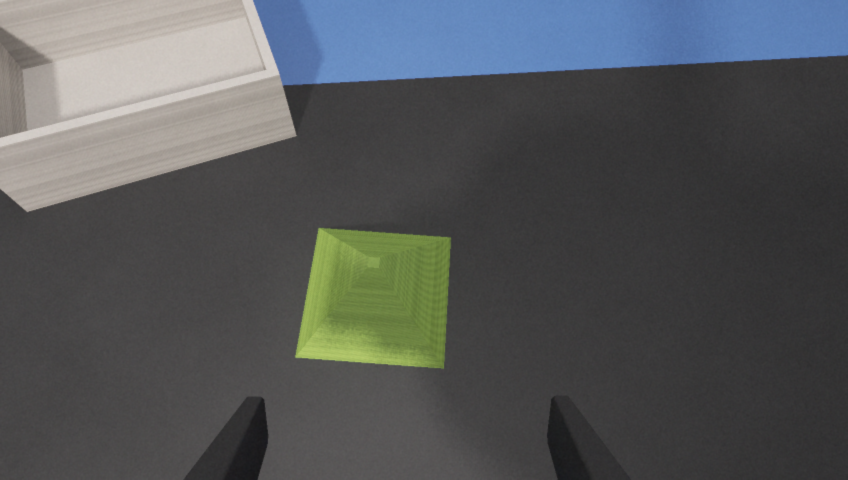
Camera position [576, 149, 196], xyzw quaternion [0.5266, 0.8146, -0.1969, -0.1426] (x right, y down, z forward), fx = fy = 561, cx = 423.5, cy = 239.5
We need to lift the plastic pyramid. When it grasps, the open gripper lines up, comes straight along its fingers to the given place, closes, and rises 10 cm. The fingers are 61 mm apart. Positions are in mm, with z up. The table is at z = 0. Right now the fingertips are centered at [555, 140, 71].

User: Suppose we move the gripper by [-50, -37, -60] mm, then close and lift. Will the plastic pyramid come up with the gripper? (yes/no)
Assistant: no
